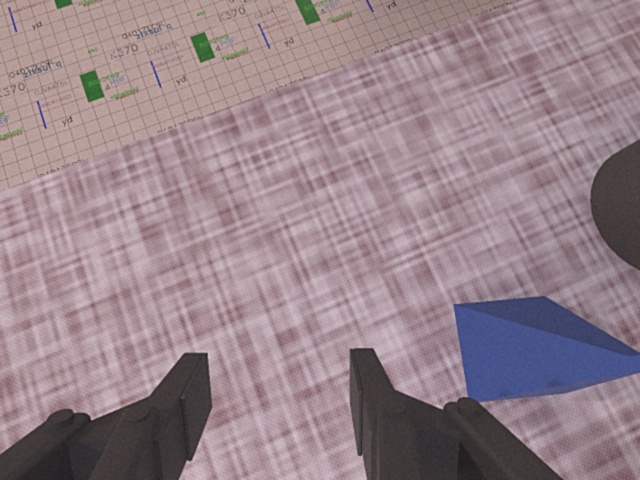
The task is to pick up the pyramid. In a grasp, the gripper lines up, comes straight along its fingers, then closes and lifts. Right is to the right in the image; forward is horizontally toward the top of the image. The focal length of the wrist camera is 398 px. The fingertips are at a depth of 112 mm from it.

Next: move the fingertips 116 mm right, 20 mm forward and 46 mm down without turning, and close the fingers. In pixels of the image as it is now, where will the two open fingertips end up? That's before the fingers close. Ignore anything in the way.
(528, 313) and (623, 310)

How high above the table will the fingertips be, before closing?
74 mm

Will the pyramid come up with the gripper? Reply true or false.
false

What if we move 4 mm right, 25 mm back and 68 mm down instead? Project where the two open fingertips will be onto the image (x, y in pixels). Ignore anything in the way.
(255, 418) and (345, 416)

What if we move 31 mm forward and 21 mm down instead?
(231, 277) and (342, 274)

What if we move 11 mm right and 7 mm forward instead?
(252, 353) and (388, 349)
